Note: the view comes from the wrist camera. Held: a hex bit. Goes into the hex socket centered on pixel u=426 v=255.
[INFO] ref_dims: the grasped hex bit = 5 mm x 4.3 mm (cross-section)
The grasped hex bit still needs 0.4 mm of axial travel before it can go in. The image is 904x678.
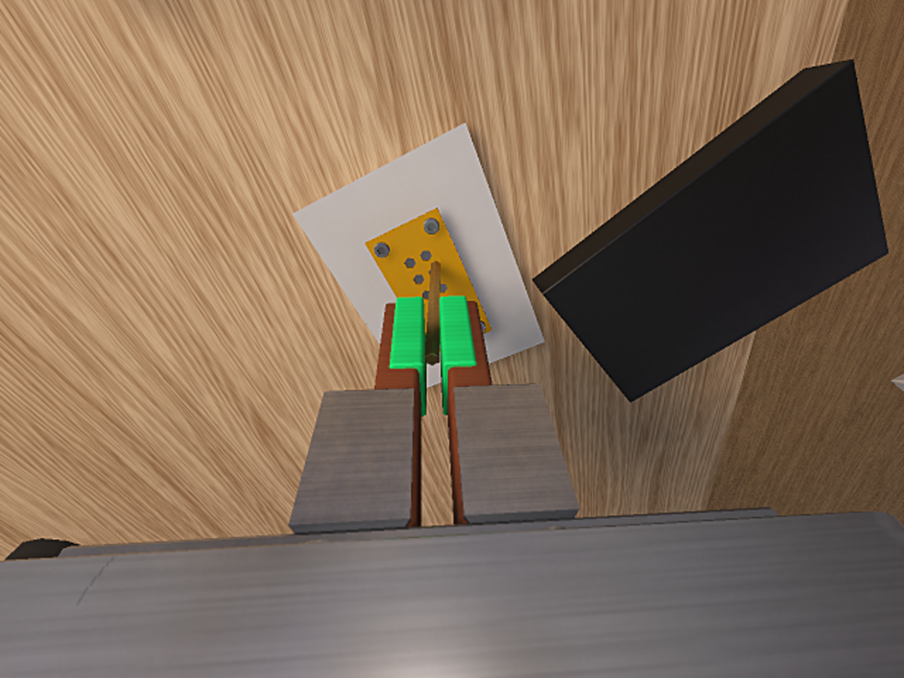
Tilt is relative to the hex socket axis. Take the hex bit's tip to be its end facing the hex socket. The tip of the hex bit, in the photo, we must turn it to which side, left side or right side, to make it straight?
left

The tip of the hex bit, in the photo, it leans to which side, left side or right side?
right

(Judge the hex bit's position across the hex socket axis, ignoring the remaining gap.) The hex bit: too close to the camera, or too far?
Too far

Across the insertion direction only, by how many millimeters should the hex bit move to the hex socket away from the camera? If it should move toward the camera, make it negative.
-4 mm

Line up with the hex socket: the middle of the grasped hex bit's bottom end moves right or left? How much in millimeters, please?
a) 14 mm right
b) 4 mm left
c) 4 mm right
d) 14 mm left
b

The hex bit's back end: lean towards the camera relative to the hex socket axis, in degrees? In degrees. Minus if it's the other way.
-5.7

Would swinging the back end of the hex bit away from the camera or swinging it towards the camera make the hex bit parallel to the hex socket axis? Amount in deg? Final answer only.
5.7° towards

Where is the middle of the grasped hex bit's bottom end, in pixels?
(435, 265)

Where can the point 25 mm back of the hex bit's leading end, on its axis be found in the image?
(434, 292)

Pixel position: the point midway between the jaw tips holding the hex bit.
(432, 324)

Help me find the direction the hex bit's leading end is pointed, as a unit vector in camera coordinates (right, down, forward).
[-0.02, -0.58, 0.81]

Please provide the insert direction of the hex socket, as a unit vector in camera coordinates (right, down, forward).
[-0.05, -0.50, 0.87]

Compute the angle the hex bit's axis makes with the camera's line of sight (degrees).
24.3

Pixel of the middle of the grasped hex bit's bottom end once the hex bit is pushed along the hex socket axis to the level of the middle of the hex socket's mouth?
(435, 265)

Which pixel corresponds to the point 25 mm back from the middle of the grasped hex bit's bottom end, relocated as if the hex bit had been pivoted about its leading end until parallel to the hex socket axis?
(436, 286)
